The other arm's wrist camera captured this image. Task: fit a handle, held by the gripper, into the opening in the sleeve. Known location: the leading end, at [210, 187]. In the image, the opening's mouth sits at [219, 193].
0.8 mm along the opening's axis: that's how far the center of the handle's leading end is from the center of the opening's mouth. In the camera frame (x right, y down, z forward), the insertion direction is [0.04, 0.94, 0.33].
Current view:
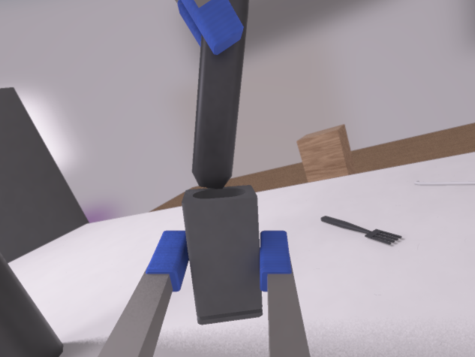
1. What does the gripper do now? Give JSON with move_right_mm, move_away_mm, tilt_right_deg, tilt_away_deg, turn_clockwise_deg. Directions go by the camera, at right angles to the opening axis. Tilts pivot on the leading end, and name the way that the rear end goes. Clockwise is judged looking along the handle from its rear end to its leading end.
{"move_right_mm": 2.3, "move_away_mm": -5.0, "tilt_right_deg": -10, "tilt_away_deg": -5, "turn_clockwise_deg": 0}
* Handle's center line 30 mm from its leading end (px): [219, 82]
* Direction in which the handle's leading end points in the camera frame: [-0.12, 0.97, 0.22]
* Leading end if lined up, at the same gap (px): [219, 190]
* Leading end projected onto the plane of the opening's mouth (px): [211, 189]
